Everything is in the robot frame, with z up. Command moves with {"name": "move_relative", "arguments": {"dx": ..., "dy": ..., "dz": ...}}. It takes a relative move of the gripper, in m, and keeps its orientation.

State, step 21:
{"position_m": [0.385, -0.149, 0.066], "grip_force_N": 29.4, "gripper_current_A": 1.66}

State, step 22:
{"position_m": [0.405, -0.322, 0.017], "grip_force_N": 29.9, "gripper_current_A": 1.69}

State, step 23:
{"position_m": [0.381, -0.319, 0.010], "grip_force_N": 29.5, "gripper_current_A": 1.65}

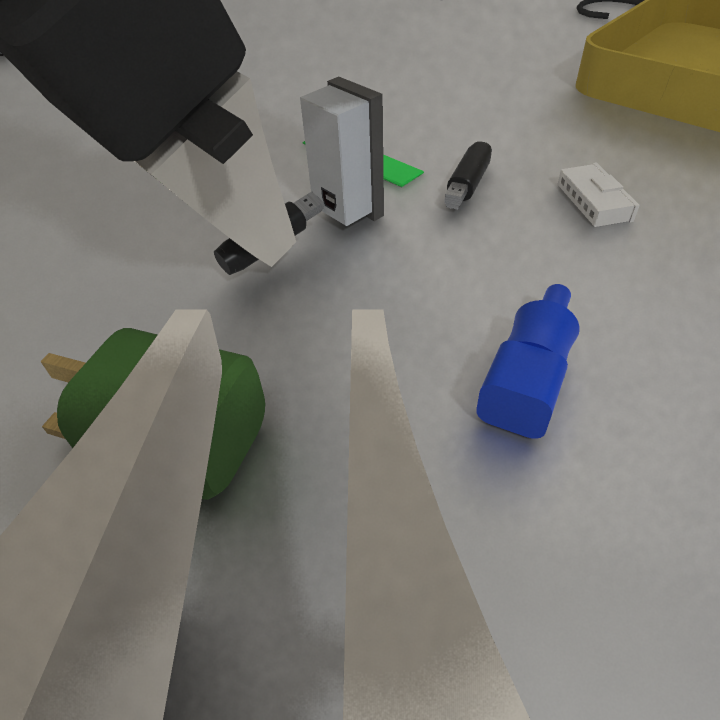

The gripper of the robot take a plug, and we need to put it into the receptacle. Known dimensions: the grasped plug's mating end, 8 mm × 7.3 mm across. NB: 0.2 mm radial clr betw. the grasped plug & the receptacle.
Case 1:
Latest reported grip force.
29.5 N

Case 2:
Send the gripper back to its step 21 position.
{"name": "move_relative", "arguments": {"dx": 0.004, "dy": 0.170, "dz": 0.056}}

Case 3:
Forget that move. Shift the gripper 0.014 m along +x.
{"name": "move_relative", "arguments": {"dx": 0.014, "dy": 0.000, "dz": 0.000}}
